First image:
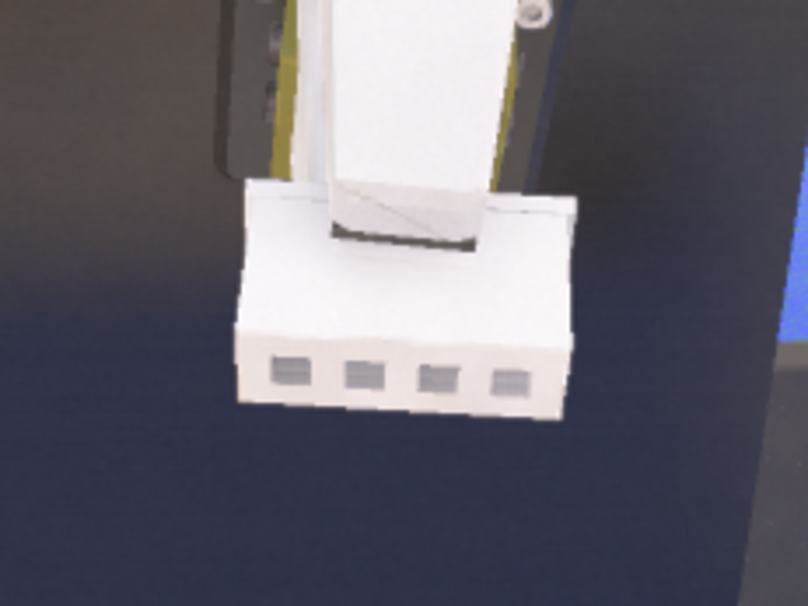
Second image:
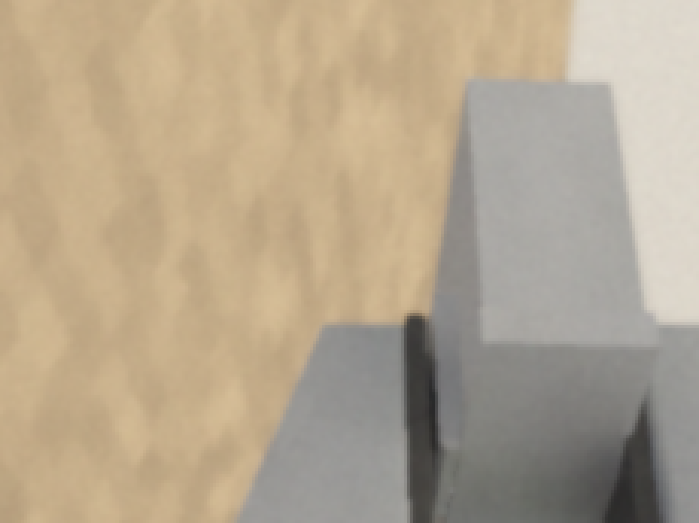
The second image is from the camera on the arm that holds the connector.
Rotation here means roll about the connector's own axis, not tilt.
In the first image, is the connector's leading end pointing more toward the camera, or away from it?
Toward
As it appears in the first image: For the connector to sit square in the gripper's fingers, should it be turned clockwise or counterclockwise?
Clockwise
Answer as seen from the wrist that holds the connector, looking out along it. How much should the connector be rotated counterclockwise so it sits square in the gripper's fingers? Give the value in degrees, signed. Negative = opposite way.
4
